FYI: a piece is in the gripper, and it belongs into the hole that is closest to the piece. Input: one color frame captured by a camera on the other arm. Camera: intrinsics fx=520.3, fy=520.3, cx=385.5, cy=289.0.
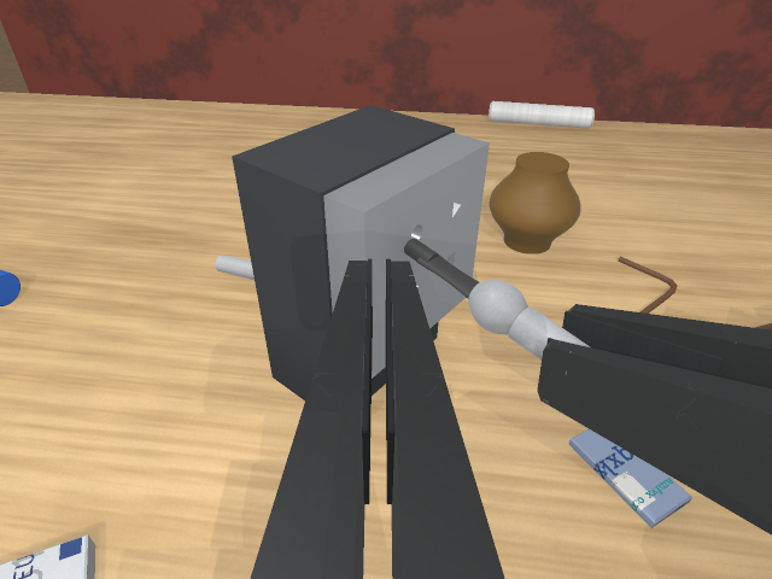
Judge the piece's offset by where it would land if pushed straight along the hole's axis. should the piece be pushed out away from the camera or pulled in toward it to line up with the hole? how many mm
pushed out away from the camera, 5.5 mm
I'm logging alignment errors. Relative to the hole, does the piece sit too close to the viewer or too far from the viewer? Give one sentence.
It sits too close to the viewer.
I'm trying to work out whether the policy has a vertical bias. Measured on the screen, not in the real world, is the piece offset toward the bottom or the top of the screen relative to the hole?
Bottom
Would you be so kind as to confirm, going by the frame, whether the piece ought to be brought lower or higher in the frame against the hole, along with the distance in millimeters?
Higher, 4.3 mm
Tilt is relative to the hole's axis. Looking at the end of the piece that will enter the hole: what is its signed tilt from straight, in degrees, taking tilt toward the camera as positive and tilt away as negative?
-3°
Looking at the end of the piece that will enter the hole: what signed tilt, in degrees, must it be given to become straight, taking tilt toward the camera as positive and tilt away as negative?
3°
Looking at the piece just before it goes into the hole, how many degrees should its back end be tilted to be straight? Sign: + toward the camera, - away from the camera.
-3°
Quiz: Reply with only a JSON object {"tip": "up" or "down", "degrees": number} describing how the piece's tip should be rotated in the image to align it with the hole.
{"tip": "down", "degrees": 9}
